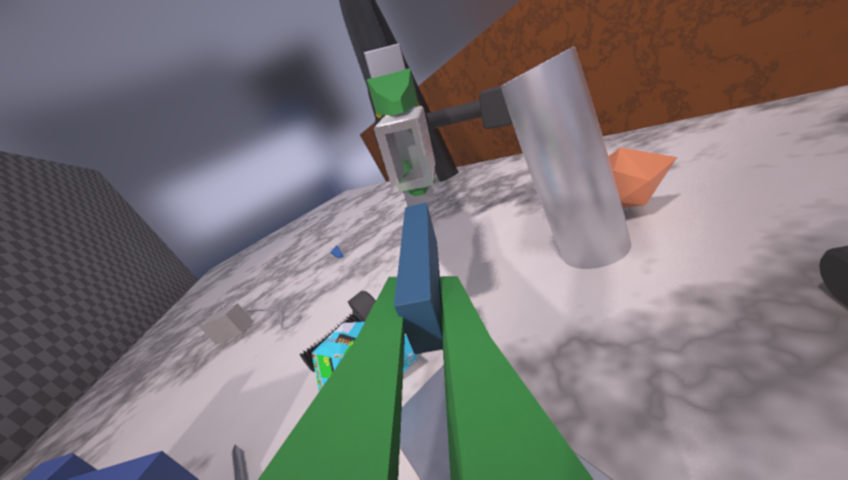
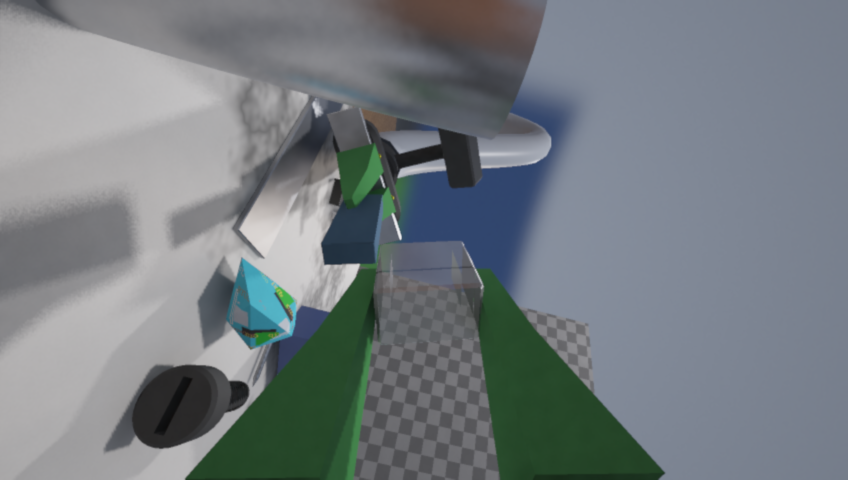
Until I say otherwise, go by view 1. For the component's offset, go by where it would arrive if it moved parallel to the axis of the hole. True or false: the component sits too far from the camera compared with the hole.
True
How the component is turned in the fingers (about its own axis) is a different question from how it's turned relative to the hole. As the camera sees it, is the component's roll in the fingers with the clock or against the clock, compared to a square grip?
against the clock
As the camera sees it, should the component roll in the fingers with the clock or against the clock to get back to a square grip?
with the clock
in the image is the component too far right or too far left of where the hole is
too far right
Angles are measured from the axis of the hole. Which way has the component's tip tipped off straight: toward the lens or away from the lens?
Away from the lens, by 1.6°.
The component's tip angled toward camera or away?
away
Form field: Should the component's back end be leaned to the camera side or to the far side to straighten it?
The back end should be leaned 1.6° to the far side.
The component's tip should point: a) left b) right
b
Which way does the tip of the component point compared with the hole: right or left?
Left
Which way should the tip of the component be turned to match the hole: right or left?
Right
